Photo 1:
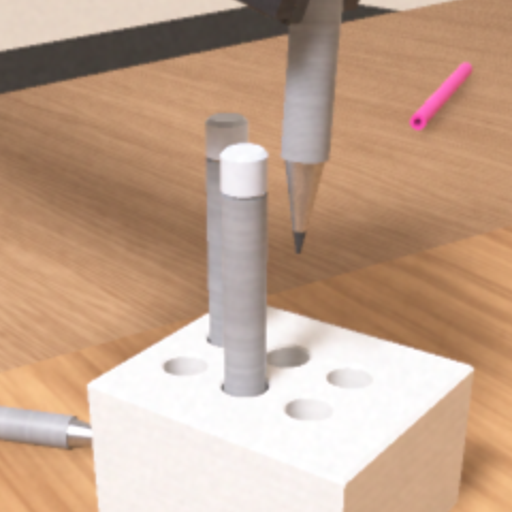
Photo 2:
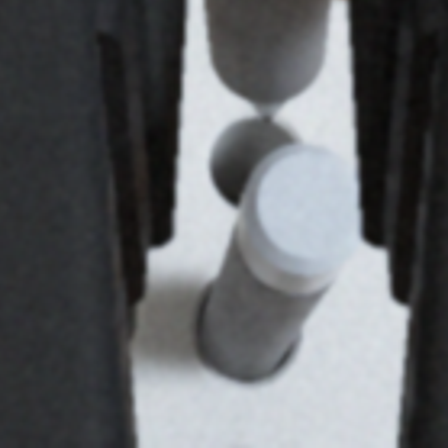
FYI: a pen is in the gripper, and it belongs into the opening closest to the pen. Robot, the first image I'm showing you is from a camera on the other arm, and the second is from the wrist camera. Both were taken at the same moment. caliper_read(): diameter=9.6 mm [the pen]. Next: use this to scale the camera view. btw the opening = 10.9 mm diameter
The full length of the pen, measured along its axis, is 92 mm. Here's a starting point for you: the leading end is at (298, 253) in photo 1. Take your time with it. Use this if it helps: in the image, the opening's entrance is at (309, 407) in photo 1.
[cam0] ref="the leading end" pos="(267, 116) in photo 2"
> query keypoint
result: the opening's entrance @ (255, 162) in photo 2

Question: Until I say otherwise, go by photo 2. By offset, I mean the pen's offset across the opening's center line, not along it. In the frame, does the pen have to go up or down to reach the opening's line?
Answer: It has to go up in the frame.

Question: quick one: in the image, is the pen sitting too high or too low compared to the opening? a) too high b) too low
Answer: b

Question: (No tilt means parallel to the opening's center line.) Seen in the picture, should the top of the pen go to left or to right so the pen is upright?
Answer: right

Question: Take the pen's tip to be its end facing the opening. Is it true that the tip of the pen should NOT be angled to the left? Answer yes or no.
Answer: no

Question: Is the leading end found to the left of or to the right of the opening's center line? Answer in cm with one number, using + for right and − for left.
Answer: -0.20
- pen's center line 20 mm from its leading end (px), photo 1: (305, 155)
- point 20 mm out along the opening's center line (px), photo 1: (311, 325)
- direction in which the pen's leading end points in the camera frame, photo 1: [-0.03, 0.90, 0.44]
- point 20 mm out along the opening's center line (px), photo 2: (273, 110)
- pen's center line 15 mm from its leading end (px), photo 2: (267, 64)
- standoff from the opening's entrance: 3.43 cm
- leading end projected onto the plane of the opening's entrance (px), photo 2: (238, 206)
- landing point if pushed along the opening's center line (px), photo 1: (294, 397)

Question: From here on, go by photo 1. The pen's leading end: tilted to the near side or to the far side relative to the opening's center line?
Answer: near side
